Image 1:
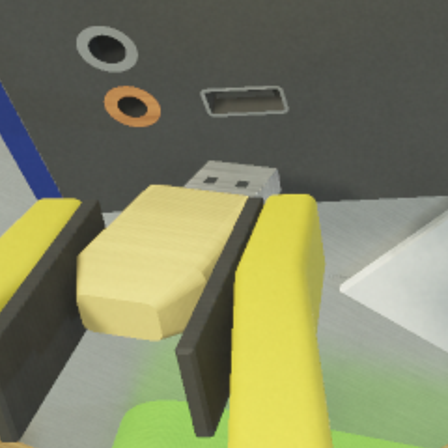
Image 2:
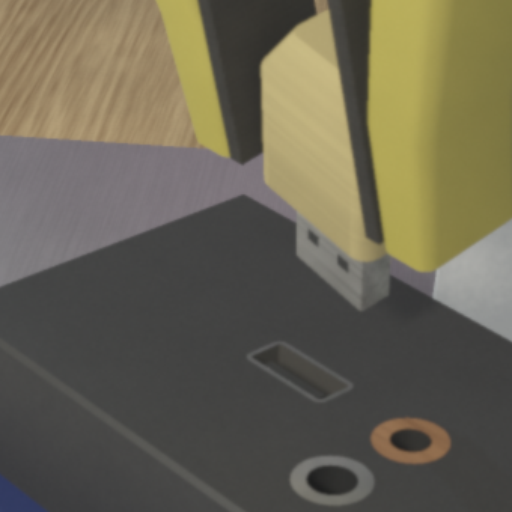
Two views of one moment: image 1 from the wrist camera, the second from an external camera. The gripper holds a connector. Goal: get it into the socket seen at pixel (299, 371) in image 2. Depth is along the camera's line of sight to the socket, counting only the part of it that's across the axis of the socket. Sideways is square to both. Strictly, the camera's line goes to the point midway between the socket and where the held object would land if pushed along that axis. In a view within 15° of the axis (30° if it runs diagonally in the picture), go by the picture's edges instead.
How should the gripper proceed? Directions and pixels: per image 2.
Swing the connector's tail end 18° away from the camera, pivoting on its tip. Turn it 2° counterclockwise, as seen from its tail end. Shift the connector 4.6 mm left and 5.2 mm toward the camera. Then push it straight in.
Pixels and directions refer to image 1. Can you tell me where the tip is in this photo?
x=245, y=175
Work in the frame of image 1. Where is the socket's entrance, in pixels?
x=245, y=101
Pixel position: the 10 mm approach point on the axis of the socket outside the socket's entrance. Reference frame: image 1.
x=231, y=142
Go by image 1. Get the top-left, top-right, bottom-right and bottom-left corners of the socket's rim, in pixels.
x=203, y=92, x=278, y=88, x=285, y=110, x=211, y=114
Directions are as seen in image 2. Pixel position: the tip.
x=342, y=275
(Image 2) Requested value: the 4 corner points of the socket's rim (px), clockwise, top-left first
x=250, y=356, x=280, y=343, x=349, y=386, x=319, y=400
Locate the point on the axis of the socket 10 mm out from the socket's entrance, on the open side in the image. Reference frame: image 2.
x=302, y=298
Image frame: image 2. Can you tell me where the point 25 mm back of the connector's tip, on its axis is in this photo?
x=345, y=119
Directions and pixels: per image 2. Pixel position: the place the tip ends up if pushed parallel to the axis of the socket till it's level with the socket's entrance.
x=338, y=350
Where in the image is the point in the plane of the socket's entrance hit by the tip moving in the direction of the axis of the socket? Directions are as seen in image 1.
x=258, y=131
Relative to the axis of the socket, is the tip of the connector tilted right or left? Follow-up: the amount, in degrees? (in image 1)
Right, 16°
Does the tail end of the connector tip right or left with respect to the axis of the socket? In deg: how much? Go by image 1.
Left, 16°
